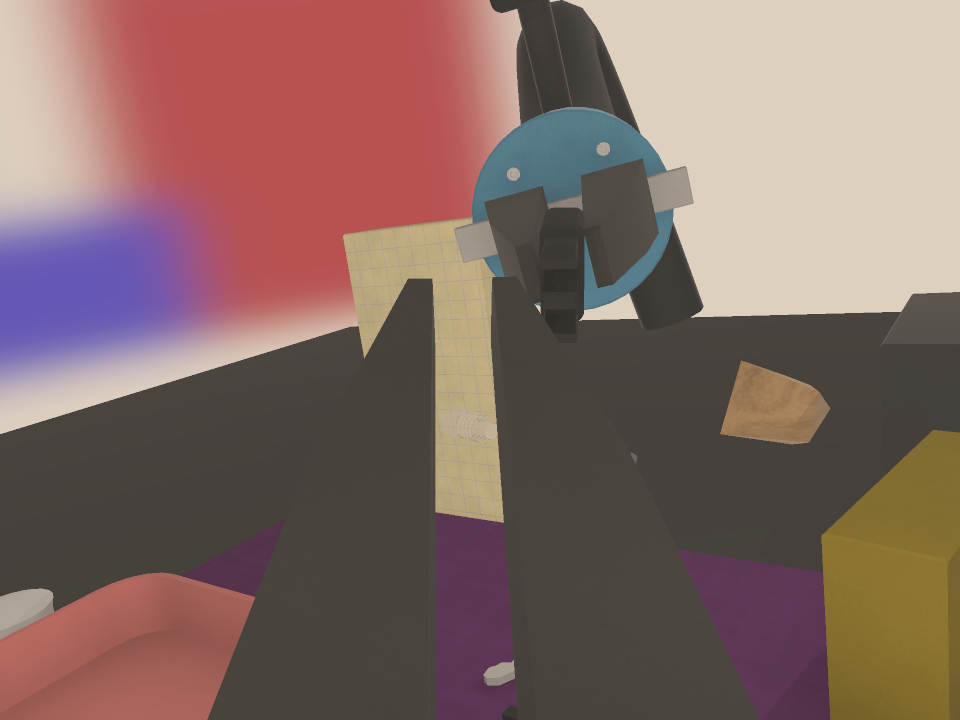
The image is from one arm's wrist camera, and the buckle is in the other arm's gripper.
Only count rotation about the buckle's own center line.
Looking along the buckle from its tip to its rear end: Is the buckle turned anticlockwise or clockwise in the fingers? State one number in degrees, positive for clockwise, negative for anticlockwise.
14
